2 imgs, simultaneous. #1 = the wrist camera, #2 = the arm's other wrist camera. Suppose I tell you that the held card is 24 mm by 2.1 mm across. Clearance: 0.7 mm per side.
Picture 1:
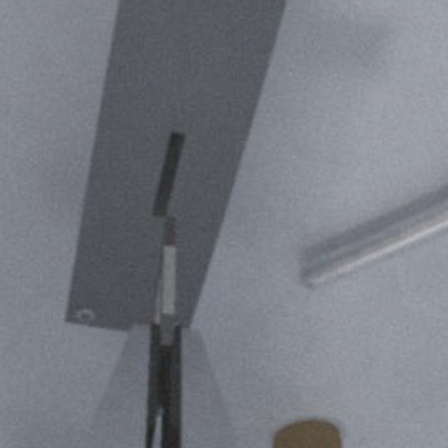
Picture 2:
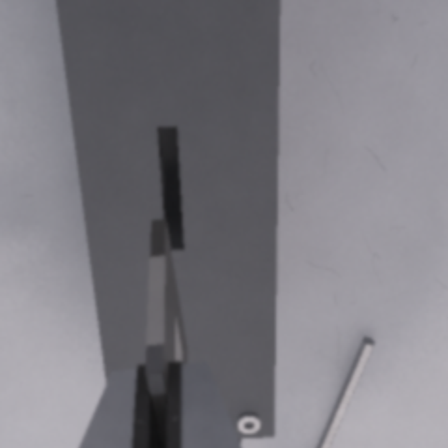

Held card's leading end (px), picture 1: x=164, y=259
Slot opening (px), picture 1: x=167, y=176
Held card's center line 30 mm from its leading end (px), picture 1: x=160, y=369
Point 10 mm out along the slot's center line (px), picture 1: x=167, y=202
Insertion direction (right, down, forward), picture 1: [0.01, -0.45, 0.89]
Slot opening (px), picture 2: x=171, y=191
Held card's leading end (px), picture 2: x=170, y=285
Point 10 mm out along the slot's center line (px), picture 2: x=171, y=222
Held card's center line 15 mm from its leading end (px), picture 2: x=169, y=352
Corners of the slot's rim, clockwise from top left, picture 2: x=156, y=127, x=177, y=125, x=184, y=250, x=165, y=250
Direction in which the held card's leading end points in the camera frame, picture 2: [0.03, -0.58, 0.81]
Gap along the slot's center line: 28.2 mm
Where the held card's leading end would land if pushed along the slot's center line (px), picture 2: x=170, y=186
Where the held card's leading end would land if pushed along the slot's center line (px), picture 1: x=167, y=179
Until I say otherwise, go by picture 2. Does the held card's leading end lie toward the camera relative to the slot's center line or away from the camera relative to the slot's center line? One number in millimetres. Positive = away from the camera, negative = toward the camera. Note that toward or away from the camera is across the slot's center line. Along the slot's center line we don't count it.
-1.0
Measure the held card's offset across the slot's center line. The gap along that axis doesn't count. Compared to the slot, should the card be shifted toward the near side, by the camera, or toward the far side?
Toward the far side, 1.0 mm.
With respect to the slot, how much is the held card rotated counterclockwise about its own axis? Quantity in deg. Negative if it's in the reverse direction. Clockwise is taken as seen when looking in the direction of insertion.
+5
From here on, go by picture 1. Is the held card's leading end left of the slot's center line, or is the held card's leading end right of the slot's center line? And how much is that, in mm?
Left, 0.1 mm
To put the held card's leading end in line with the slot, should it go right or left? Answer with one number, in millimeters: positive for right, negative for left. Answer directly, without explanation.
+0.1
